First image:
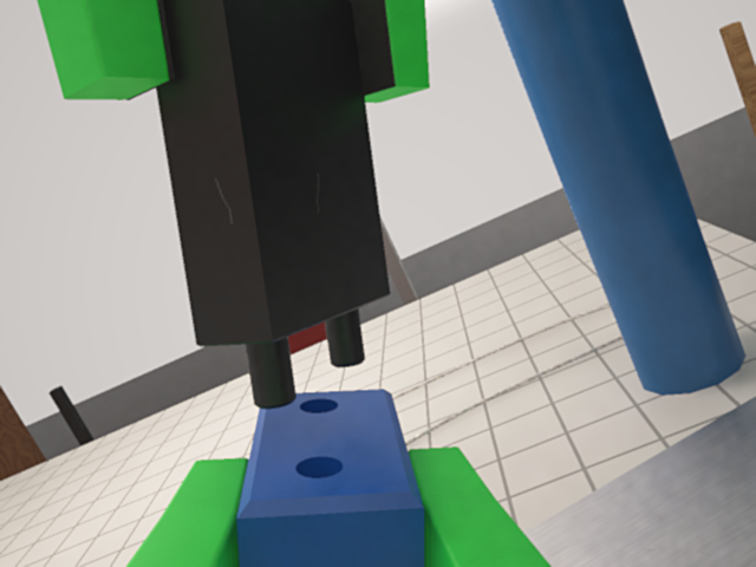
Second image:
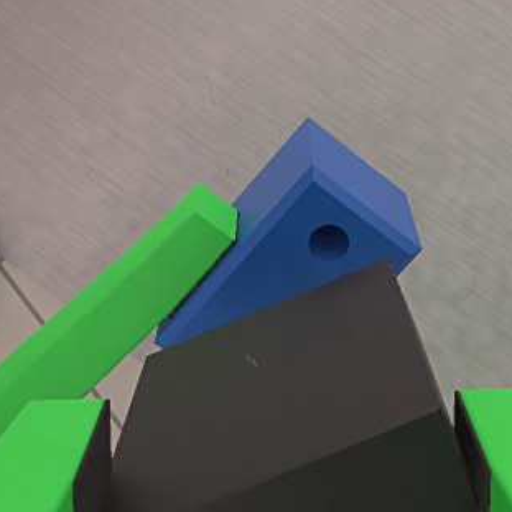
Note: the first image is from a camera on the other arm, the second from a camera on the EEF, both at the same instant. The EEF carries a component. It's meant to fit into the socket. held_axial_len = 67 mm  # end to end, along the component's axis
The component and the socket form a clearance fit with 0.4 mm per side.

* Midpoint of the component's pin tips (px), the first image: (315, 382)
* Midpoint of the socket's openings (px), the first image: (319, 433)
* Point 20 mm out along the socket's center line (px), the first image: (315, 323)
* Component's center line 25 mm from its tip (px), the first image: (295, 238)
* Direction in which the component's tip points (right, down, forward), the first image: [0.13, 0.99, 0.10]
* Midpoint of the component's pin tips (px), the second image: (283, 317)
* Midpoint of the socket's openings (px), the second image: (284, 292)
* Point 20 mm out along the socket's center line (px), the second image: (284, 350)
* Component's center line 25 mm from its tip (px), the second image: (283, 375)
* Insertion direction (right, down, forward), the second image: [-0.08, -0.31, 0.95]
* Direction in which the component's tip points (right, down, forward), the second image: [-0.08, -0.16, 0.98]
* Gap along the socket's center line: 0.0094 m
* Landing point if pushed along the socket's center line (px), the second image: (282, 291)
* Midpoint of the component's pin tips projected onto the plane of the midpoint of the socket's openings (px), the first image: (317, 433)
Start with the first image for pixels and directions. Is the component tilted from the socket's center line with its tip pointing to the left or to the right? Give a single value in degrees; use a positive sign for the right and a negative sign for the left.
6
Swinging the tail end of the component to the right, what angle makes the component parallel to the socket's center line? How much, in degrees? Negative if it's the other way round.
6
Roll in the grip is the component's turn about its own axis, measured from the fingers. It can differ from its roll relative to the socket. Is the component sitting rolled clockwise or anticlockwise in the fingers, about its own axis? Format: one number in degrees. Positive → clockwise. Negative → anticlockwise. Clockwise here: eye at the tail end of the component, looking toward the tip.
-22
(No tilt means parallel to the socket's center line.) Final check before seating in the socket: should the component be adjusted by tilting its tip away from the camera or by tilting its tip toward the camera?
It should be adjusted by tilting its tip 7° away from the camera.
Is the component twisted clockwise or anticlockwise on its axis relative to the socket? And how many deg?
28° clockwise
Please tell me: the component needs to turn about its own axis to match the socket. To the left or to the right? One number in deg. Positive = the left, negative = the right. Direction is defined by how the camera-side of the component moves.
-28
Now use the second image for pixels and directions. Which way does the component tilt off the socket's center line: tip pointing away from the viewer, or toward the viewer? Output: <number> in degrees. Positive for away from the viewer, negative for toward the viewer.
9
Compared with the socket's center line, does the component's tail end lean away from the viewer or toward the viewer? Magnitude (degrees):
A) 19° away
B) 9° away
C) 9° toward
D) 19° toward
C
